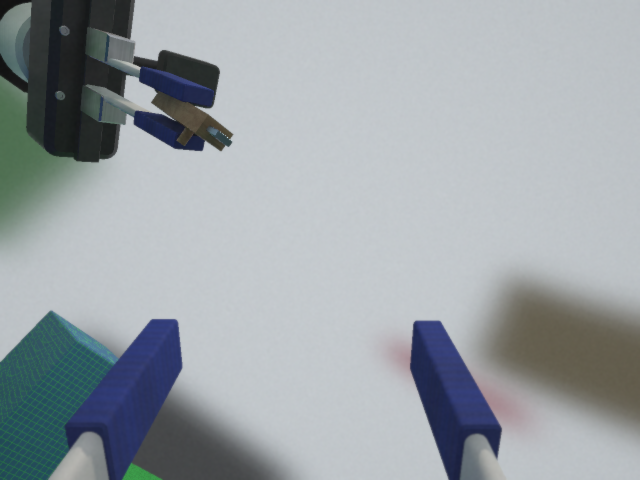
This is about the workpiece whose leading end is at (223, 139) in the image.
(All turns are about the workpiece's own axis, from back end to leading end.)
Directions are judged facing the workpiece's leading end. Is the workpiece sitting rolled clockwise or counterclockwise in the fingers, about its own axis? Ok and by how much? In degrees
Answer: Clockwise, 26 deg
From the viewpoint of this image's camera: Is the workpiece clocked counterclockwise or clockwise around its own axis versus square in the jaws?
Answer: Clockwise
